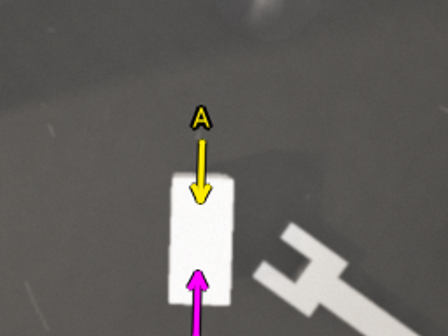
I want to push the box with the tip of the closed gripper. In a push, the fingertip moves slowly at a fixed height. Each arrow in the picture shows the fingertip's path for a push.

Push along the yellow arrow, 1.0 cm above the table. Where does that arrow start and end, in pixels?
From (202, 141) to (200, 200)

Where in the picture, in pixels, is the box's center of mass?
(199, 233)

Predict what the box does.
It slides along with almost no turn.
